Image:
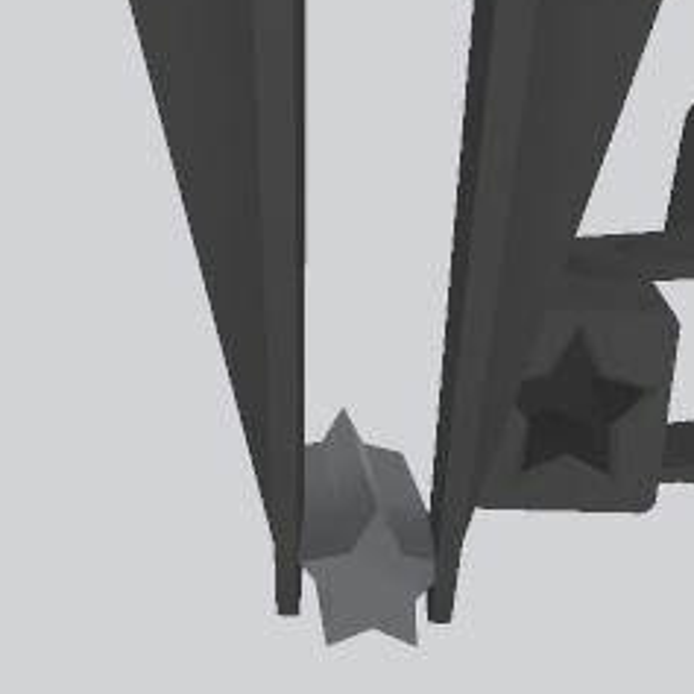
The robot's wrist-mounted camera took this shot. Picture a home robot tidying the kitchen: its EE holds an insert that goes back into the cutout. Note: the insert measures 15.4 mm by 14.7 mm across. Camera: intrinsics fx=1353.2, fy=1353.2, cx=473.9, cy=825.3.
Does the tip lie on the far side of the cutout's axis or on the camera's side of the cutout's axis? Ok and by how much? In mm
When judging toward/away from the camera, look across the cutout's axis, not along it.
Far side, 2 mm

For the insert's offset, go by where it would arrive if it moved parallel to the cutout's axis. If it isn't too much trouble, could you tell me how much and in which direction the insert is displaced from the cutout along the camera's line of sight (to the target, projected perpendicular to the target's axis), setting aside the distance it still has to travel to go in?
2 mm away from the camera

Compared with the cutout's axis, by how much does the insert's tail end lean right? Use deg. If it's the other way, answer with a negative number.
6.3

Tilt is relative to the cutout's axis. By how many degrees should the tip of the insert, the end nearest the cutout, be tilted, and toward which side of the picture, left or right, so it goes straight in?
6.3° to the right

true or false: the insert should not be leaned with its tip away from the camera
true

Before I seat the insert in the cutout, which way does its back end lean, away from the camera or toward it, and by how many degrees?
Toward the camera, by 3.9 degrees.

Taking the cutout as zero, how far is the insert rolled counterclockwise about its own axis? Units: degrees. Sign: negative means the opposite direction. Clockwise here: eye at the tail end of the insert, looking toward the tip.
-1.8
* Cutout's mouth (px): (571, 414)
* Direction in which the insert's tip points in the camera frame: [-0.16, -0.51, 0.85]
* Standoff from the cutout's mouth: 2 mm
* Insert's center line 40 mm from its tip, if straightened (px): (335, 612)
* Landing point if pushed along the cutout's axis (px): (342, 463)
